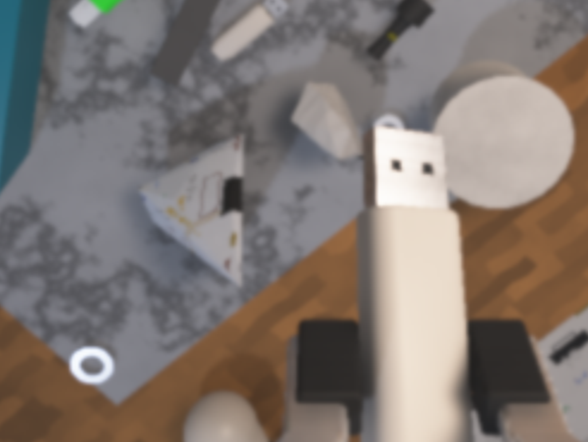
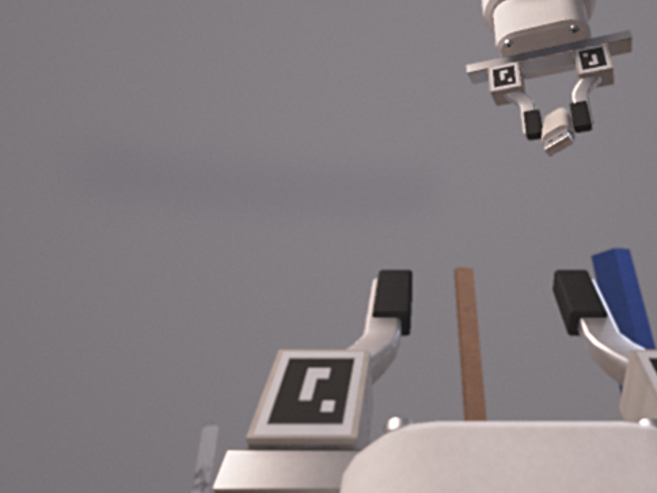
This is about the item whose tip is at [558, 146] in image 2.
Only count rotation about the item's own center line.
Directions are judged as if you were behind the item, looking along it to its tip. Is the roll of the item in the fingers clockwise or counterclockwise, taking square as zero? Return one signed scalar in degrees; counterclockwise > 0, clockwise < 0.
-22.6
